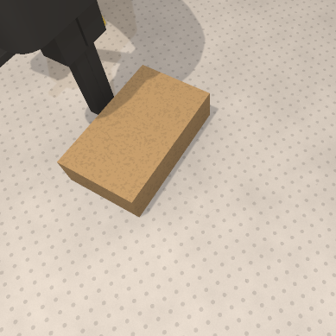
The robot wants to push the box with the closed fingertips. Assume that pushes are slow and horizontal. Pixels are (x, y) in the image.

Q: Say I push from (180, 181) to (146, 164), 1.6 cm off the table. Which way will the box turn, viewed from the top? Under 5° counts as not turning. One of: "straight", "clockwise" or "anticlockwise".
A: clockwise
